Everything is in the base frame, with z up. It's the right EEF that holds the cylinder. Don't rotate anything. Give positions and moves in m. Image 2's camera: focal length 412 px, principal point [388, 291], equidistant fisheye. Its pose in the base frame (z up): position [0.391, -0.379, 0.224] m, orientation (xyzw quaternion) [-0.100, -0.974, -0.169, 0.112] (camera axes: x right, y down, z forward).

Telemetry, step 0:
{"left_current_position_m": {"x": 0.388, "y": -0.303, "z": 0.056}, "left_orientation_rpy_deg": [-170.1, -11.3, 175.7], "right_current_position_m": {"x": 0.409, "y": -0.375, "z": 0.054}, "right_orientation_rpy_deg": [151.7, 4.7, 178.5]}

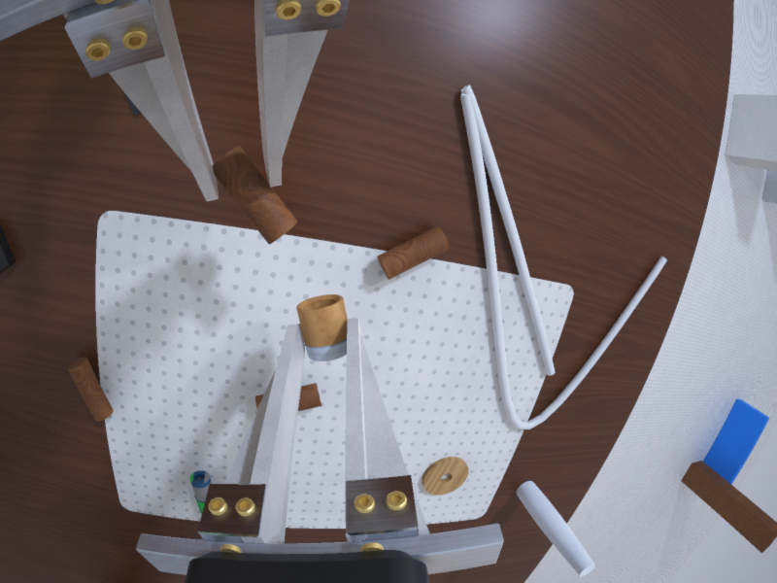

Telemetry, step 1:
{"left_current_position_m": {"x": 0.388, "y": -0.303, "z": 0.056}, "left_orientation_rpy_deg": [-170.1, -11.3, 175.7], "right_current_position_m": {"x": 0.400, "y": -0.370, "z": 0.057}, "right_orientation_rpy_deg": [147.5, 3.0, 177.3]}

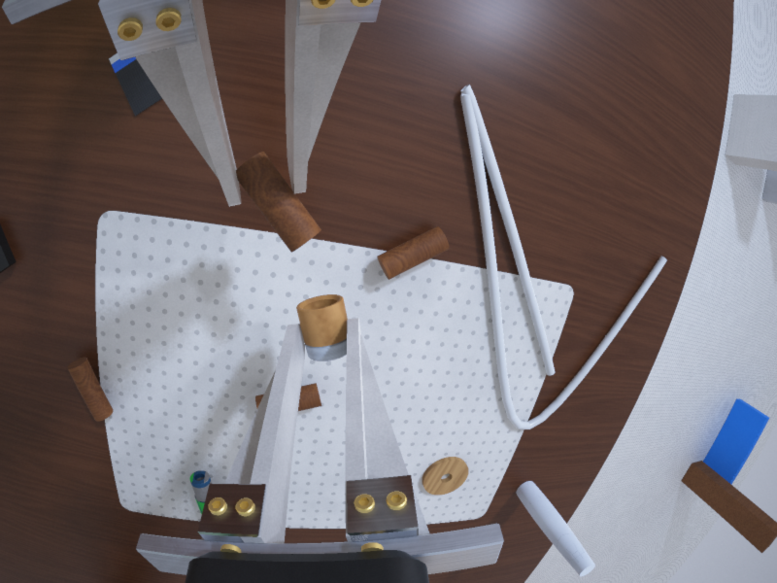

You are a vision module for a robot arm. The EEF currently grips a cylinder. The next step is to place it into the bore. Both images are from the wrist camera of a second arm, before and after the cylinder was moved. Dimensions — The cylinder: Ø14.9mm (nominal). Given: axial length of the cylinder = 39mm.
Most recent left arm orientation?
[-170.1, -11.3, 175.7]

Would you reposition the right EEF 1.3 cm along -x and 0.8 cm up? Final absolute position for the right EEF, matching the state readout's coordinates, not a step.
{"x": 0.387, "y": -0.370, "z": 0.065}

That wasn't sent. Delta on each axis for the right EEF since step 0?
{"x": -0.009, "y": 0.005, "z": 0.003}
